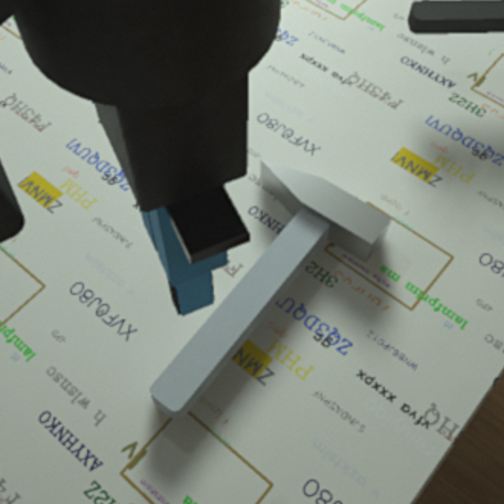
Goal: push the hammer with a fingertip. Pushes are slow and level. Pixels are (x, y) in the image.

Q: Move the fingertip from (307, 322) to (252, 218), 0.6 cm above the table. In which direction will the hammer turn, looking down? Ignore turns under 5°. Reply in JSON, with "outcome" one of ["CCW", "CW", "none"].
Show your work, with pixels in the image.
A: In the image, it goes mostly up.
The center of mass is at (321, 220). Projected to the push's height, it's at (320, 225).
The push's line passes left of the center of mass.
Pushing up, left of the center of mass, turns it clockwise.
Answer: {"outcome": "CW"}
